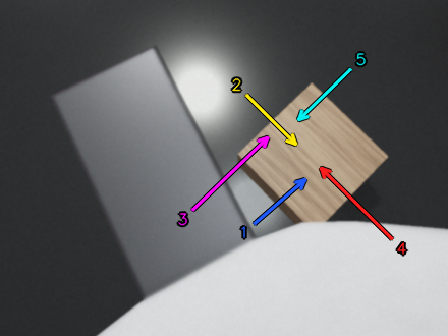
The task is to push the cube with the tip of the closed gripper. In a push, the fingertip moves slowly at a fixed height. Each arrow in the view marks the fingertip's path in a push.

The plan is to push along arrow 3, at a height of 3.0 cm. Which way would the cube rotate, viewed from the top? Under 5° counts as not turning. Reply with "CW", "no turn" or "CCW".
CW
